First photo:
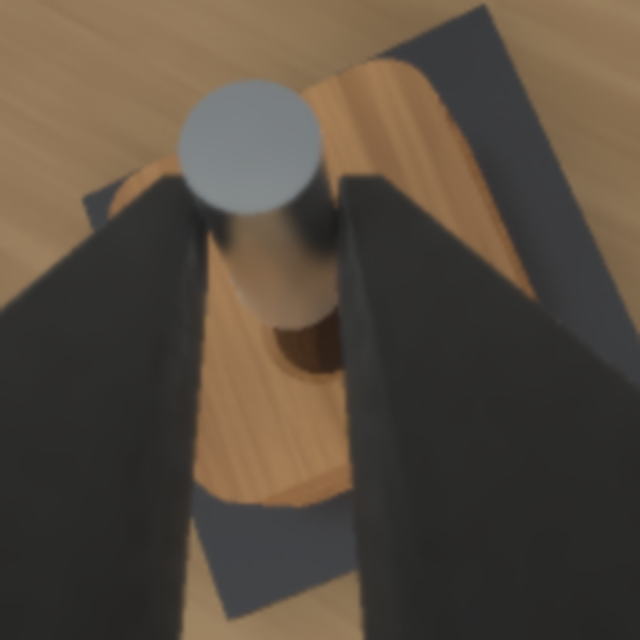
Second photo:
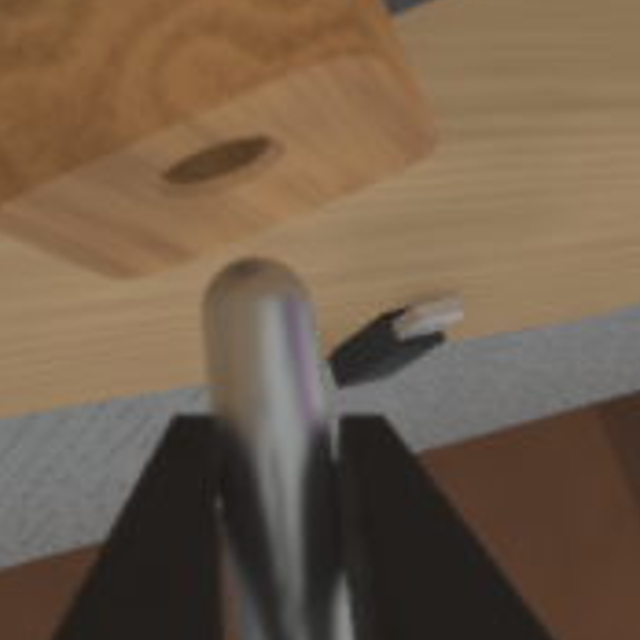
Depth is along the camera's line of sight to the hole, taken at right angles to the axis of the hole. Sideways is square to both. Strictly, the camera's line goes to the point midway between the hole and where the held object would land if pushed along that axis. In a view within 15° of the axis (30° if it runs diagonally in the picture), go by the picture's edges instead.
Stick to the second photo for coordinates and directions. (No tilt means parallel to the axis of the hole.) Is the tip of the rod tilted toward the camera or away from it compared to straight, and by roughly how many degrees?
Toward the camera, 6°
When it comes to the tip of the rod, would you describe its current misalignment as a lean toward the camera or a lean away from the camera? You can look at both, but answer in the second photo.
Toward
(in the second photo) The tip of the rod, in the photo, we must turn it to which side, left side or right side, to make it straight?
left
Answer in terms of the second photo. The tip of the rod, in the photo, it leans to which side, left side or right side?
right
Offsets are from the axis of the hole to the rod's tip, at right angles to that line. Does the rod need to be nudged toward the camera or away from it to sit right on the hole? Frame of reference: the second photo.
Toward it
